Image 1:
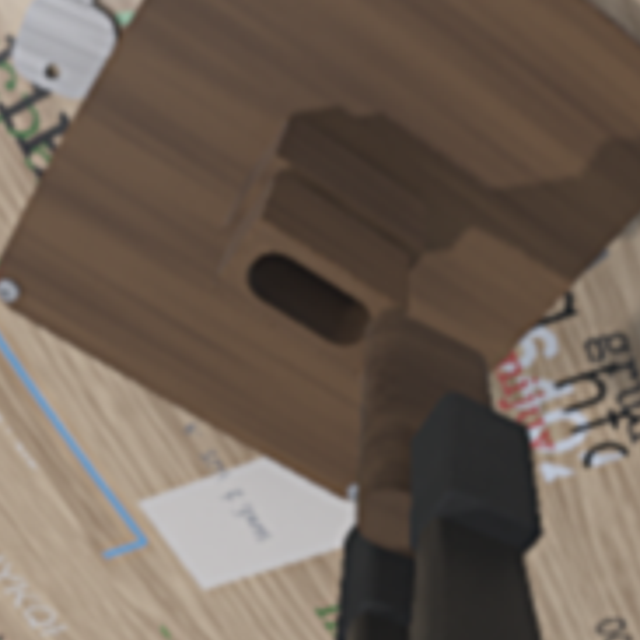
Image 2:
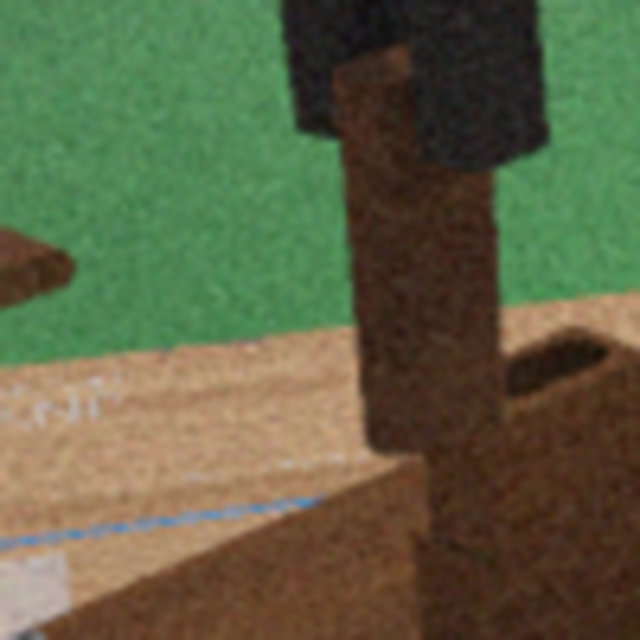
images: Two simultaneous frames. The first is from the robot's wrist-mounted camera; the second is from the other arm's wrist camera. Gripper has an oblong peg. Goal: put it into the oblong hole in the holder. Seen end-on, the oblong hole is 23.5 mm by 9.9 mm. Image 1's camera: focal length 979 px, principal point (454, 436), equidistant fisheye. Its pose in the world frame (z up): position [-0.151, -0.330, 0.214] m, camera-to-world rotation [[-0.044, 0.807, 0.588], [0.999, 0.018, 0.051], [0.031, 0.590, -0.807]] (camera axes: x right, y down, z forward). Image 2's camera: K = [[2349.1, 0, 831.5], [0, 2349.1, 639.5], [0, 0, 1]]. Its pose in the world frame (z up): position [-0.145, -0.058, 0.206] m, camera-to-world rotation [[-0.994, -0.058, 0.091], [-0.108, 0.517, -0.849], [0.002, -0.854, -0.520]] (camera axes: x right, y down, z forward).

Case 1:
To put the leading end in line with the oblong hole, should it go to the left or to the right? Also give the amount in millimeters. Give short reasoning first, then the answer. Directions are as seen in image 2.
Leading end at (436, 422), oblong hole at (537, 369)
Gap along the axis ≈ 1.3 mm
Pushed straight in, it lands at (436, 430)
Its miss has a component of 105.4 px to the left
Scale that way ≈ 7.54 px/mm
Offset = 105.4 / 7.54 = 14.0 mm
So: 14.0 mm right

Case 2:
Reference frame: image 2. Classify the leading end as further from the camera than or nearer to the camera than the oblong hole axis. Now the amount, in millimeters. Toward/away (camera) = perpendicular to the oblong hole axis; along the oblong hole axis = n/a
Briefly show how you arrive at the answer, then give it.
Image 2: leading end at (436, 422), oblong hole at (537, 369)
Image 1: leading end at (427, 352), oblong hole at (309, 300)
Let g be the gap along the axis, d the offset away from image 2's camera, and s the offset to the right in image 2
s ≈ -14.0 mm
In image 2 it looks -6.0 mm out along the axis: 0.91 g + 0.42 d + 0.01 s = -6.0
In image 1 it looks 21.5 mm across the axis (right is positive): -0.89 d - 0.46 s = 21.5
Solving: g = 1.4 mm, d = -16.9 mm
So: 16.9 mm nearer

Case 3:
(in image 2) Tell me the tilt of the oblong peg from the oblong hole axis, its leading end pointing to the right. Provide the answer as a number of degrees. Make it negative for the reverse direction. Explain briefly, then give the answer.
Leading end at (436, 422)
30 mm back along its center line: (422, 204)
If it were straight, that would be at (415, 202)
The difference has a component of 6.8 px to the right
At about 8.21 px/mm, that's 6.8 / 8.21 = 0.8 mm
Its back end leans asin(0.8 / 30) = 2° that way, so its leading end points to the left
So: -2

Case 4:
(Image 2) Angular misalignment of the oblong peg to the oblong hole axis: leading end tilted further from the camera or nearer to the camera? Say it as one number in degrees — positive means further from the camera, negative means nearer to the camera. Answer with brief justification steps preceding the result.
Leading end at (436, 422)
30 mm back along its center line: (422, 204)
If it were straight, that would be at (415, 202)
The difference has a component of 2.2 px nearer to the camera
At about 2.9 px/mm, that's 2.2 / 2.9 = 0.8 mm
Its back end leans asin(0.8 / 30) = 2° that way, so its leading end points further from the camera
So: 2

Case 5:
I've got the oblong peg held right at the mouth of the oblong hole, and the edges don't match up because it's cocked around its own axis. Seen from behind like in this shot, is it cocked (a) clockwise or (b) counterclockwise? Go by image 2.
b

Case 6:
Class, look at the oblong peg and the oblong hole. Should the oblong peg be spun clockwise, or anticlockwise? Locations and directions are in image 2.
clockwise
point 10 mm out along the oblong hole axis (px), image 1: (303, 330)
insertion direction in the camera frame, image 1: [-0.03, -0.59, 0.81]
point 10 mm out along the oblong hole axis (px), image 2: (533, 302)
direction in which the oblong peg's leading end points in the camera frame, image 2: [-0.03, 0.84, 0.54]
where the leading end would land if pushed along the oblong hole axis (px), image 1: (427, 348)

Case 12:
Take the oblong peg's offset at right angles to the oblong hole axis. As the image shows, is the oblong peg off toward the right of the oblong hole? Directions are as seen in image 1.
Yes

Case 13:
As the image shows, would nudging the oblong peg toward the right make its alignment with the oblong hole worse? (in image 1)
Yes
